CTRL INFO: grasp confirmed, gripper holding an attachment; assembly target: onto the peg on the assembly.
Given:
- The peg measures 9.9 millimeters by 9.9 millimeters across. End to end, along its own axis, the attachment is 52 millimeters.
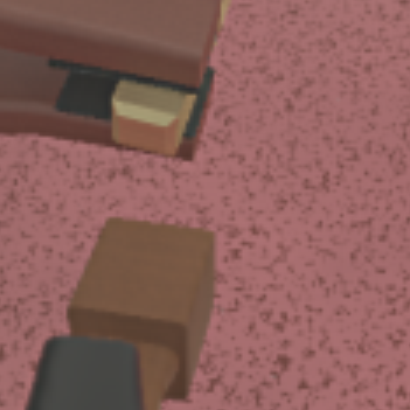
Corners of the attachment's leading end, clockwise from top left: x=105, y=214, x=216, y=229, x=214, y=309, x=113, y=293
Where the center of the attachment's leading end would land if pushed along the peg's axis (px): x=201, y=148
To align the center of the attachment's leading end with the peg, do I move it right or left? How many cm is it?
Left, 0.9 cm
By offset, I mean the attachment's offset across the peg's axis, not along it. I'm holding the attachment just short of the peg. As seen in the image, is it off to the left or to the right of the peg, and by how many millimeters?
To the right, 9 mm
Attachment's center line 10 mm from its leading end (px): x=143, y=315
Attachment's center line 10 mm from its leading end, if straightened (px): x=139, y=327
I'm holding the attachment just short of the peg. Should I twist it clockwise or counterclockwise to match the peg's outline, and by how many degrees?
Clockwise, 9 degrees.
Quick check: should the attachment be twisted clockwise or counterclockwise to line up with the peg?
clockwise
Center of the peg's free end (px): x=141, y=135
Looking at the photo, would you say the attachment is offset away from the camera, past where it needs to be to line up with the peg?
No
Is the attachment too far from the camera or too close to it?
Too close to the camera, by 2 mm.
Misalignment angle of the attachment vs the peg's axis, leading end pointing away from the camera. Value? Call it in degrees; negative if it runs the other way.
18
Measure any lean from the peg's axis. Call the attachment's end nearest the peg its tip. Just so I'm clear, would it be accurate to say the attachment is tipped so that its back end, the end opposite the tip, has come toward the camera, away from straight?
Yes
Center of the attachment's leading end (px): x=162, y=263
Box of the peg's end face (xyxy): [118, 114, 165, 155]
